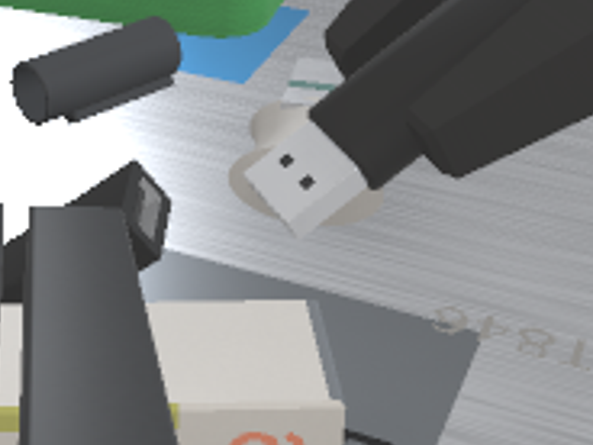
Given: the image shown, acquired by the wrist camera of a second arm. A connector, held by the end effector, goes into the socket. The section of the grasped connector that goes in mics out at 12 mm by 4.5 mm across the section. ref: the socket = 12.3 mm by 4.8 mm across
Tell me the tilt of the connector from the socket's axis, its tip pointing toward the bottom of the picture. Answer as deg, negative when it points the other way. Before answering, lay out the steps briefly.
Tip at (269, 206)
30 mm back along its center line: (443, 69)
If it were straight, that would be at (461, 91)
The difference has a component of 27.1 px toward the top of the picture
At about 7.7 px/mm, that's 27.1 / 7.7 = 3.5 mm
Its back end leans asin(3.5 / 30) = 7° that way, so its tip points toward the bottom of the picture
=> 7
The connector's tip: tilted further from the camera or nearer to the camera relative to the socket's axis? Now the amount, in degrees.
nearer, 22°
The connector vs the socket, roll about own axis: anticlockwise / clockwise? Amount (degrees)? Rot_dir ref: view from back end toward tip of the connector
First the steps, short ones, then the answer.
Across its tip, its midline runs from (247, 182) to (292, 233)
Matched to the socket, that would run from (256, 194) to (282, 220)
So it's rolled about 25° anticlockwise
=> anticlockwise, 25°
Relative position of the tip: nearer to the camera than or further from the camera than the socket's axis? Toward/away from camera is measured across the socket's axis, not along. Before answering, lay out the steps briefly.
Tip at (269, 206), socket at (147, 207)
Gap along the axis ≈ 20.8 mm
Pushed straight in, it lands at (150, 278)
Its miss has a component of 34.1 px nearer to the camera
Scale that way ≈ 2.86 px/mm
Offset = 34.1 / 2.86 = 11.9 mm
=> nearer
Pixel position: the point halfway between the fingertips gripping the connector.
(382, 108)
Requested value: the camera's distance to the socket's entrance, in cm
20.3 cm
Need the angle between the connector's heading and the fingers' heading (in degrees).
0°
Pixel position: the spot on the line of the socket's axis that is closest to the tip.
(258, 137)
